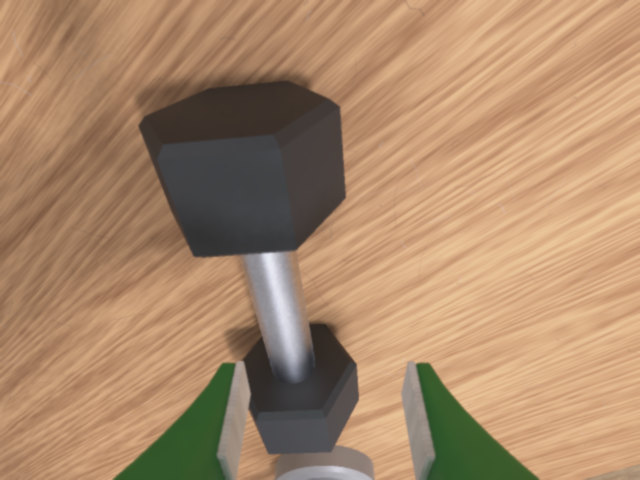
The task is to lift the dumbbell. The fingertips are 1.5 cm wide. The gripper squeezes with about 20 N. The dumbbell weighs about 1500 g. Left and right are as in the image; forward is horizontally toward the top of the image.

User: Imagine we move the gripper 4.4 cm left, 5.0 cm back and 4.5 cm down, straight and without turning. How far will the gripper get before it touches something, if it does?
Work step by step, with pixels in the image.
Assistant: Path of the gripper's tip: (325, 377) to (224, 352)
Height above the table: 9.8 cm to 5.3 cm
Nothing is in the way.
Answer: All the way

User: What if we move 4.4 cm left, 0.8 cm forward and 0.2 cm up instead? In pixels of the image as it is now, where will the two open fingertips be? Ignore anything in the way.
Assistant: (68, 362) and (233, 362)

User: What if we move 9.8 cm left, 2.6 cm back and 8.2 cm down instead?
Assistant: (75, 256) and (162, 256)

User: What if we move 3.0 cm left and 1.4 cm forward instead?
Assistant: (120, 342) and (289, 342)

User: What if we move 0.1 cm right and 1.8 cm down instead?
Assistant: (260, 326) and (398, 326)

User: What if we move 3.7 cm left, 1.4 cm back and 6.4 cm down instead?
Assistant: (188, 262) and (287, 262)

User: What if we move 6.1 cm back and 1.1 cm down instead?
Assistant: (269, 443) and (378, 444)

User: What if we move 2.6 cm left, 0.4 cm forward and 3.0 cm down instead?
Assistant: (181, 287) and (310, 286)

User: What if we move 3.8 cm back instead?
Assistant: (260, 445) and (388, 445)
